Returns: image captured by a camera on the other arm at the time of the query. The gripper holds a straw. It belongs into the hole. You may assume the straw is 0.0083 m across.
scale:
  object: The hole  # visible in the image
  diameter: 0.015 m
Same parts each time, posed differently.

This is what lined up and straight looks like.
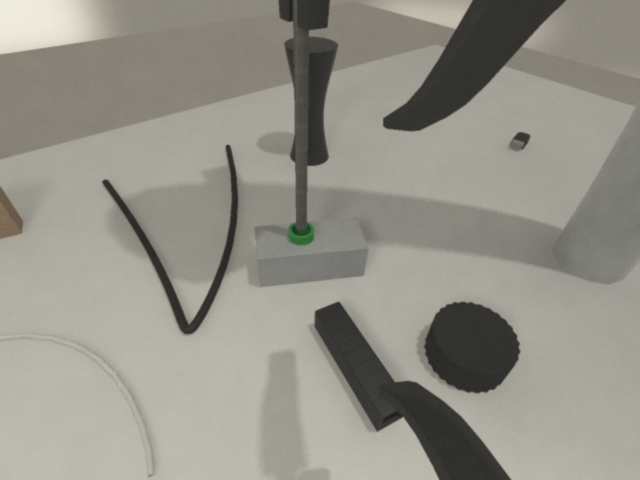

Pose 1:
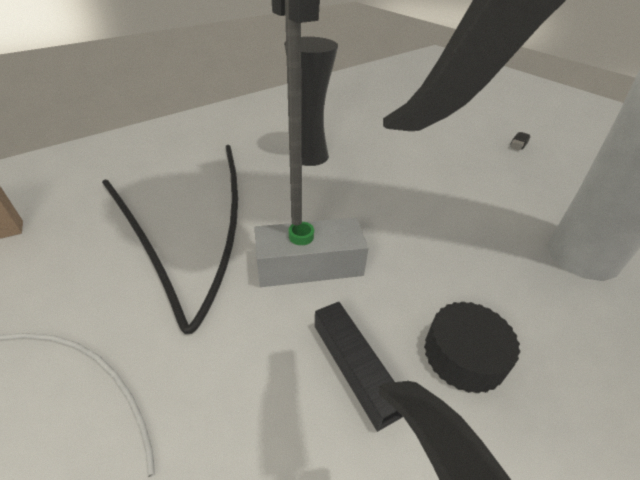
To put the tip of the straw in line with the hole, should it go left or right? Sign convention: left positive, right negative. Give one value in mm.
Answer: -3.6

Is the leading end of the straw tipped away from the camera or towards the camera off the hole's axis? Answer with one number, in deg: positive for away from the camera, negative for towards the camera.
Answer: -1

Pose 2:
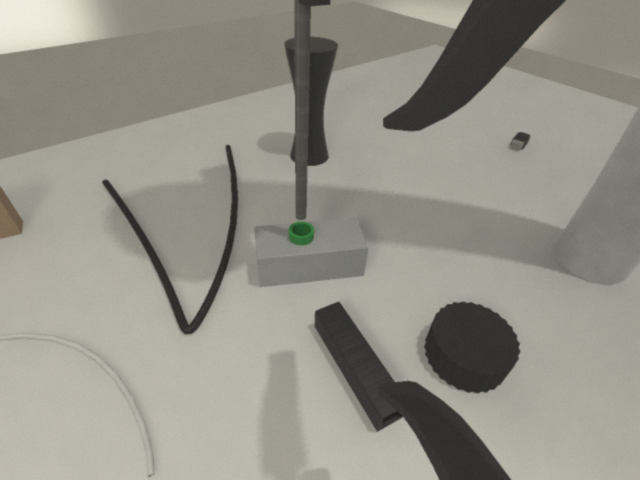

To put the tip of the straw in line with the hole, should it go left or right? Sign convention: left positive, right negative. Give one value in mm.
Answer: -0.3

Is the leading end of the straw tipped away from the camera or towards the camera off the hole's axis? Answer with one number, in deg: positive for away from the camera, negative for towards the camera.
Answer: 0

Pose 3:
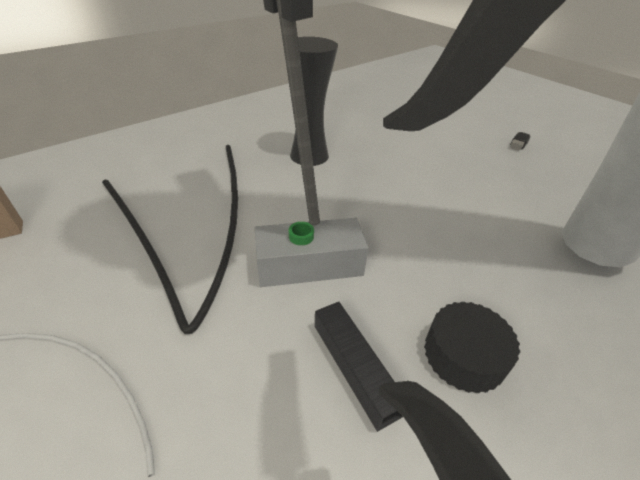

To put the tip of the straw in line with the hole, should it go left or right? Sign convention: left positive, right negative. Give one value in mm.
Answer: +10.1

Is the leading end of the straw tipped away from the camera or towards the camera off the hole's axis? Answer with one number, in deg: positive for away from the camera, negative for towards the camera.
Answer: +1

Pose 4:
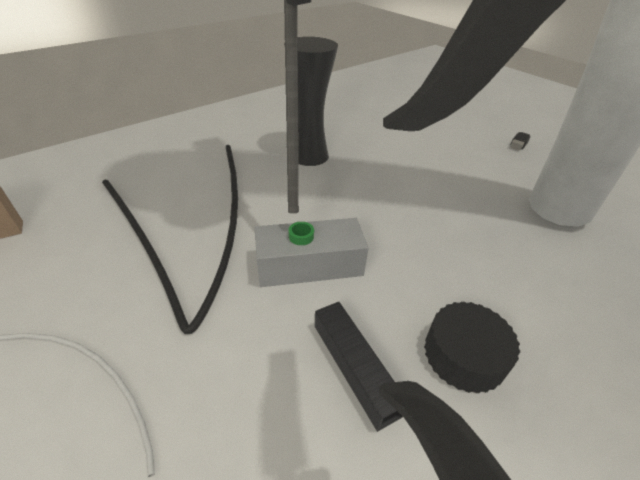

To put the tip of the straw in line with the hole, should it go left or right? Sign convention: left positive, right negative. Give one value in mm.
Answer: -6.1

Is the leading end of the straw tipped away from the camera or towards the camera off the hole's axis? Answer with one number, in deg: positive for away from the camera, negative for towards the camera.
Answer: -20

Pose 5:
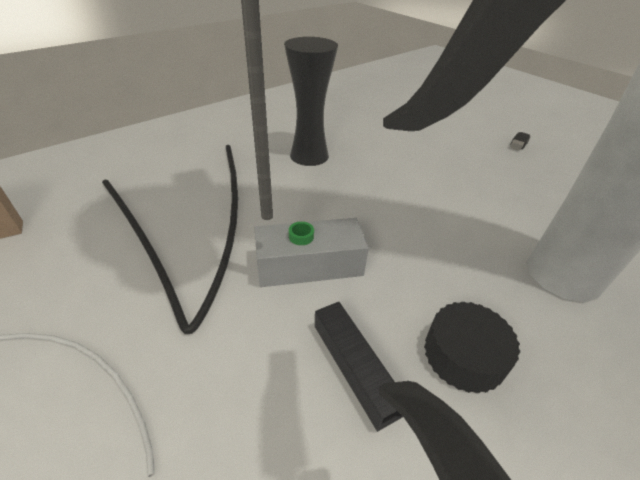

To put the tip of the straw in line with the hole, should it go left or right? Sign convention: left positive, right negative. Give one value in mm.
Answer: -24.7

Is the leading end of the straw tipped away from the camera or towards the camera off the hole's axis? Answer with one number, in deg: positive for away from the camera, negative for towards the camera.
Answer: 0

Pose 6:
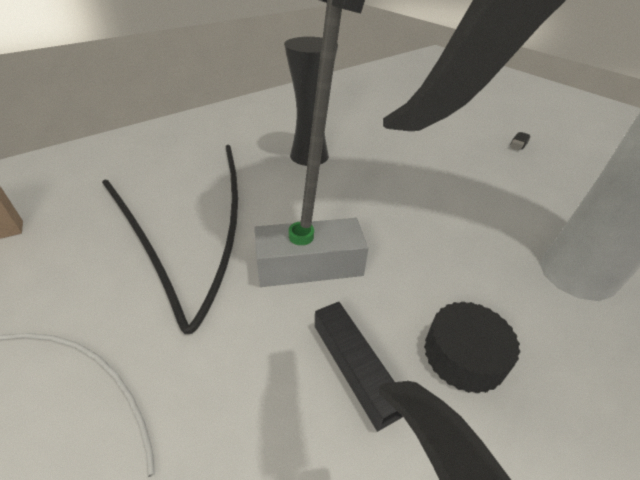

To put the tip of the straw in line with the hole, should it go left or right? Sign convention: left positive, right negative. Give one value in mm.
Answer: +3.3

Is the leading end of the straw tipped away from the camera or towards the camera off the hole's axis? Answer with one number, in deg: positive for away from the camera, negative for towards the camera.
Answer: -5

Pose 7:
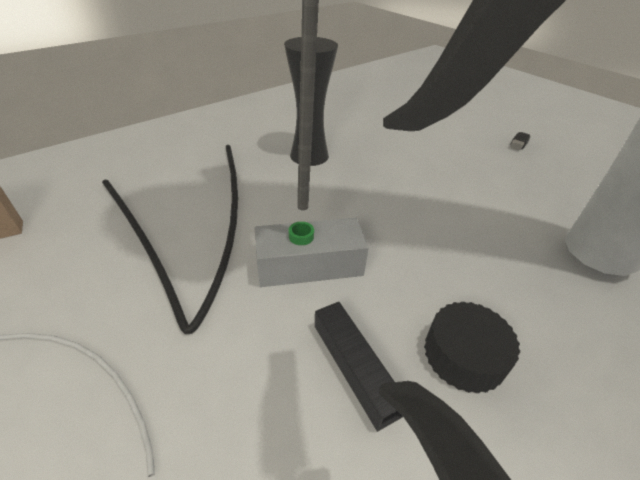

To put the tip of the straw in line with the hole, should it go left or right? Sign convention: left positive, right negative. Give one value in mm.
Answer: +1.1

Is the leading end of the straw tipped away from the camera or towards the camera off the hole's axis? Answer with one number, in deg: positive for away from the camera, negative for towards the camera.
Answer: +2
